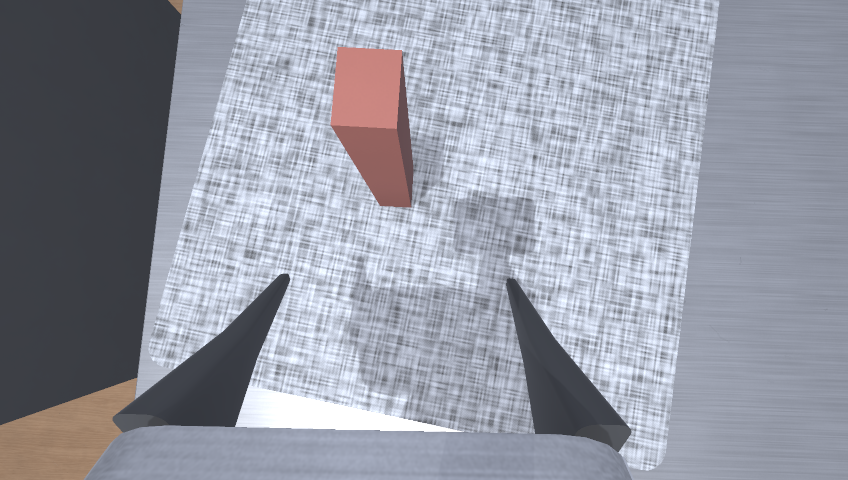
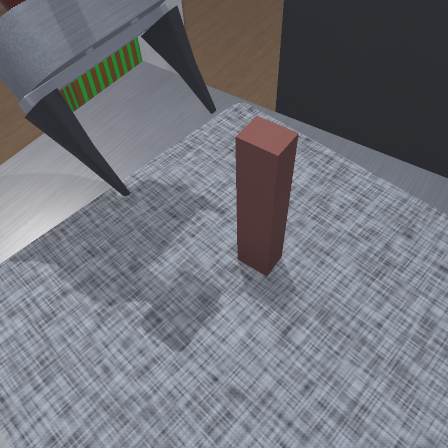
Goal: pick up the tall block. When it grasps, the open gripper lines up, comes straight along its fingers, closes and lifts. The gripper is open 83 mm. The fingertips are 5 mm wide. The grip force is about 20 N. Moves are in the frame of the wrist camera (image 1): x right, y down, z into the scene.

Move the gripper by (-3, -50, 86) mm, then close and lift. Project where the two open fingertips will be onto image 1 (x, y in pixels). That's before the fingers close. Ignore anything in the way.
(338, 183) and (469, 186)

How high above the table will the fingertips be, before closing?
5 mm

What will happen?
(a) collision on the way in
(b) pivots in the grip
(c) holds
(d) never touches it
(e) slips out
c

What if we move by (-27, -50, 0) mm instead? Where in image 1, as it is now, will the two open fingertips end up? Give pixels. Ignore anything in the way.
(219, 148) and (436, 152)

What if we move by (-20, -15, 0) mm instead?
(236, 237) and (453, 242)

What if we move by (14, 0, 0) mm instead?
(325, 277) and (541, 281)

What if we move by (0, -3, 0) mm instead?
(289, 269) and (506, 273)

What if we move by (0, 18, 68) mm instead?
(335, 294) and (478, 297)

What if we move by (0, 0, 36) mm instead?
(318, 269) and (488, 272)

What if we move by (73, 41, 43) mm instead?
(465, 348) and (629, 351)
